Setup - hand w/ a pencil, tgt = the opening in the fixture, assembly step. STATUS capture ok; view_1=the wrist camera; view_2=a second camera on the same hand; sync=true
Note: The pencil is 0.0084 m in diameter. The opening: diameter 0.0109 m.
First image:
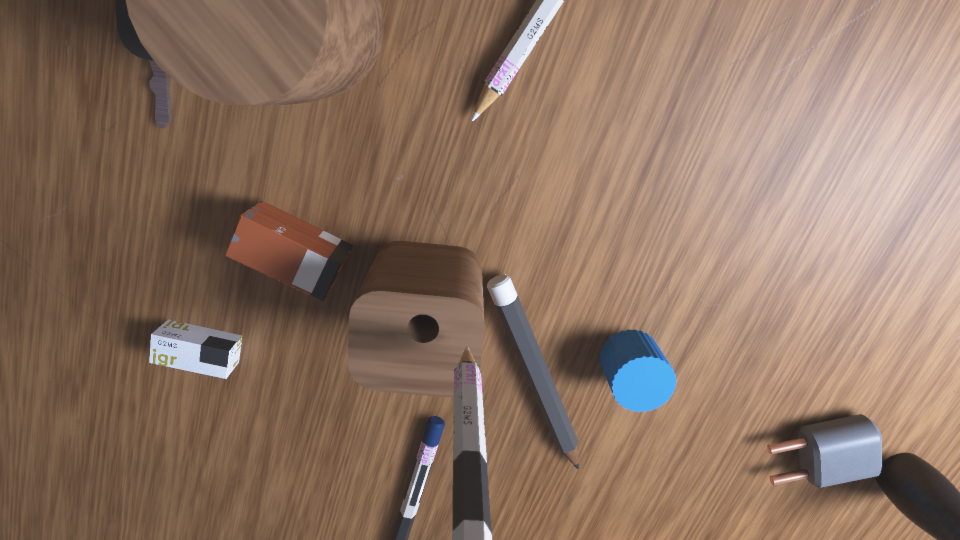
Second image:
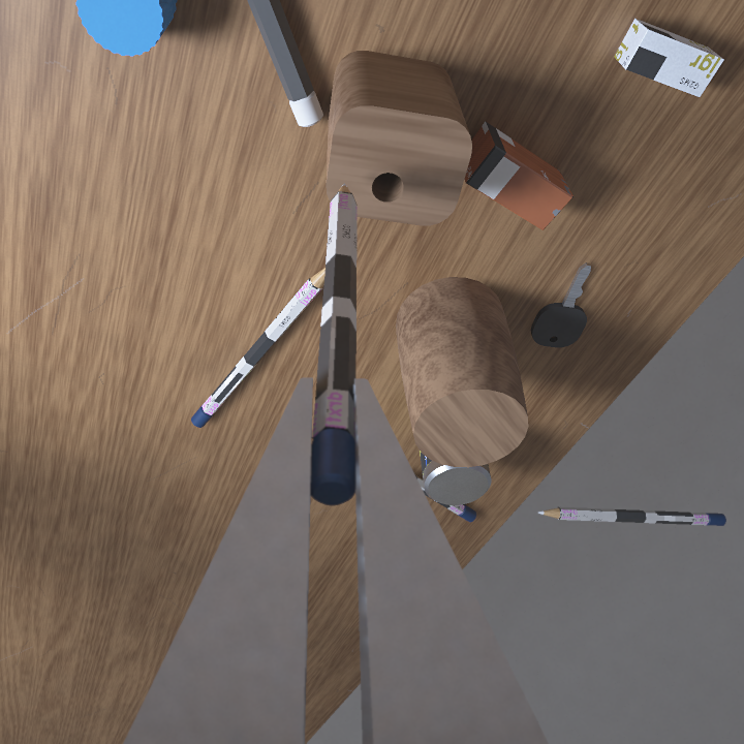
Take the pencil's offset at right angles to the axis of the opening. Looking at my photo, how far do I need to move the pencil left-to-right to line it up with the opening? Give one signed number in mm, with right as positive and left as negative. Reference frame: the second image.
+14.3 mm

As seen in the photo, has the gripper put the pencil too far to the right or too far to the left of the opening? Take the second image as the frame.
It has put it too far to the left.

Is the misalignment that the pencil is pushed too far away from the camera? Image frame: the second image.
No

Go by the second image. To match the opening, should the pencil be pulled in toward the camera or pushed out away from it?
Pushed out

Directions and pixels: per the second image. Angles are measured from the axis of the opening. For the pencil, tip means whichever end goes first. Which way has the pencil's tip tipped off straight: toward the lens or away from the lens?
Away from the lens, by 3°.

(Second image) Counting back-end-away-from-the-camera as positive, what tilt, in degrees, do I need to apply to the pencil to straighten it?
3 degrees
